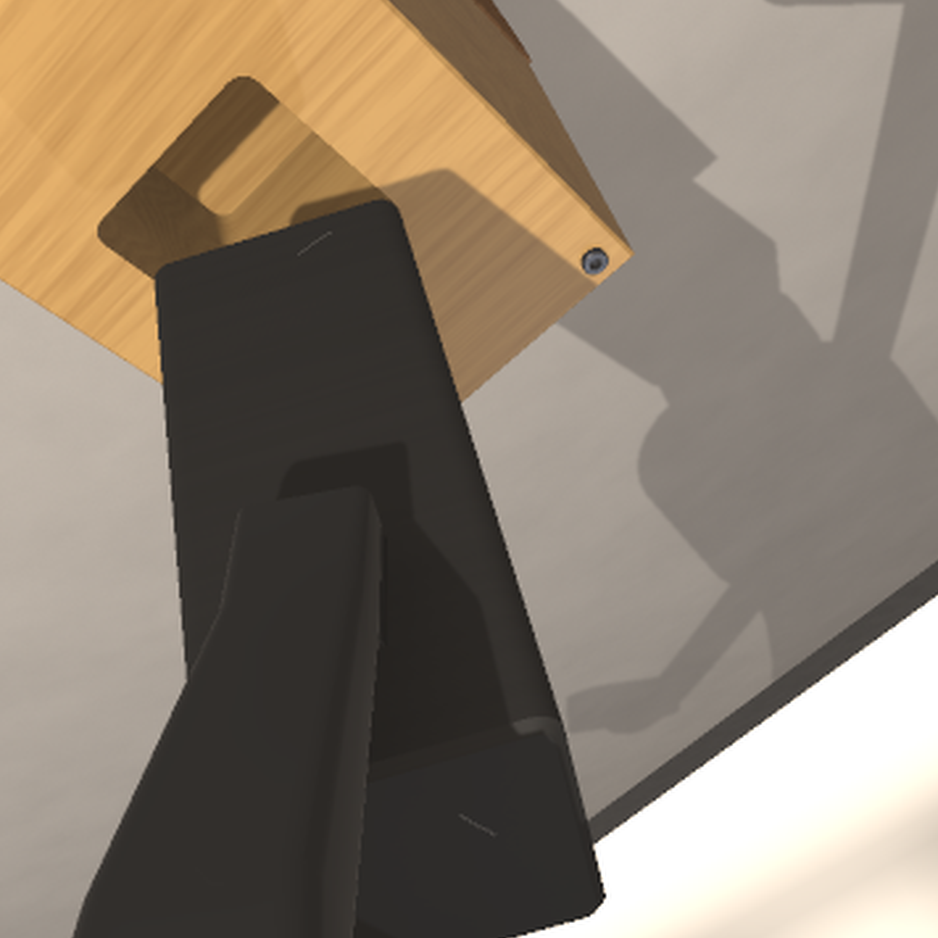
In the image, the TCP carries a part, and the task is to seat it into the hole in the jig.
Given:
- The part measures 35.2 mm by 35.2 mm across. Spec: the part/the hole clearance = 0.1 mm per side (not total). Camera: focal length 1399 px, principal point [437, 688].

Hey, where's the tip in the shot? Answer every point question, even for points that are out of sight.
[307, 333]
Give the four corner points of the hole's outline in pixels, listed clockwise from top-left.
[242, 67], [403, 210], [255, 352], [88, 233]
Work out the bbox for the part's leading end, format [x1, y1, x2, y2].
[158, 199, 439, 450]
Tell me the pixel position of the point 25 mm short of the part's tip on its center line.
[328, 437]
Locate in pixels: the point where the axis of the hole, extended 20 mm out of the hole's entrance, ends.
[268, 295]
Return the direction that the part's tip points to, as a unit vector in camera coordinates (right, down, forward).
[-0.18, -0.73, 0.66]
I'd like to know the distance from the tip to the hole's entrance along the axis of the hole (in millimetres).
31
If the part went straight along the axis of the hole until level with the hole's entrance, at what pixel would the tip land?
[274, 217]
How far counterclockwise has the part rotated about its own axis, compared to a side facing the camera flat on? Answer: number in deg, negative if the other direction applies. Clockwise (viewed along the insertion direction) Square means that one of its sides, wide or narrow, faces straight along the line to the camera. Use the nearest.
7
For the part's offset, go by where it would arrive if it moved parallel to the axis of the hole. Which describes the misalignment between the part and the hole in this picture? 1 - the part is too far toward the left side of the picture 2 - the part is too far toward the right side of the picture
2
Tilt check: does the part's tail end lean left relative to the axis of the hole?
yes
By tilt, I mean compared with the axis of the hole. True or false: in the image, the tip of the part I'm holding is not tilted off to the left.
True
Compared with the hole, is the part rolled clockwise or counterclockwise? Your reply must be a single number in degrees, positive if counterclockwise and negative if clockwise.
-29
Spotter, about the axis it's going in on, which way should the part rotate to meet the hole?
Counterclockwise
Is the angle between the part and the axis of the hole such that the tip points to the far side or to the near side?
far side
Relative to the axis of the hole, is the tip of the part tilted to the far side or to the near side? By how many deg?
3 deg to the far side
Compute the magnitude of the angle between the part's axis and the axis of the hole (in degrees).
4
